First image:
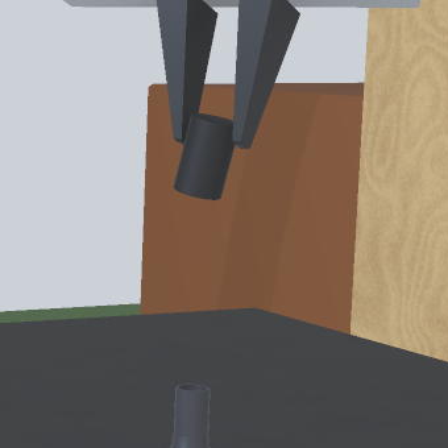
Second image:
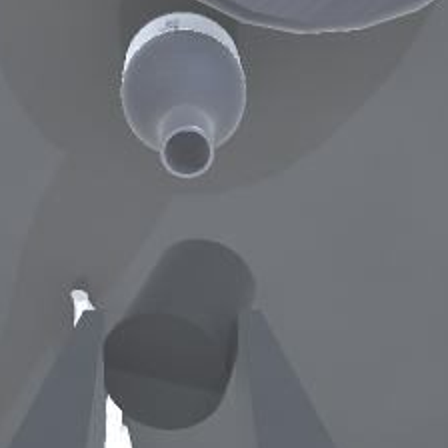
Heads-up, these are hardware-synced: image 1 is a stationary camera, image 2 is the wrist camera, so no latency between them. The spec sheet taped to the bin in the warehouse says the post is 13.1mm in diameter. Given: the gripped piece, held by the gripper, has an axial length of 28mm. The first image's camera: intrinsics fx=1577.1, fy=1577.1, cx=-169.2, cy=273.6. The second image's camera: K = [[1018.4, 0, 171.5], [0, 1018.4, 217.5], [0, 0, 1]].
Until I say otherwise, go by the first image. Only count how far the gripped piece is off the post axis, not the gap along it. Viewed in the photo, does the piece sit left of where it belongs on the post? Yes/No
Yes

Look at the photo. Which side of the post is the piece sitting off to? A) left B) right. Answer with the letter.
A

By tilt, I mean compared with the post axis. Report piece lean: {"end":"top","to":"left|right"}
{"end":"top","to":"right"}

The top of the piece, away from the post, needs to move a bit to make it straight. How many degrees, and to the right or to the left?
11.6° to the left

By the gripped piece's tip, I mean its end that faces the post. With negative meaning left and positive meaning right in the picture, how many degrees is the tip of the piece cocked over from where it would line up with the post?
-11.6°

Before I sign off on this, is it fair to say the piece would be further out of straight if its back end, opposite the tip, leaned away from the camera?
No

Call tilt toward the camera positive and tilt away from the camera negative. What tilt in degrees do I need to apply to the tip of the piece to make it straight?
+6.1°

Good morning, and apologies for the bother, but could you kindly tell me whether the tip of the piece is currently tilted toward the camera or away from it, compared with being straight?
Away

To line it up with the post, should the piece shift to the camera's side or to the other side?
the other side

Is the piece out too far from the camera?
No
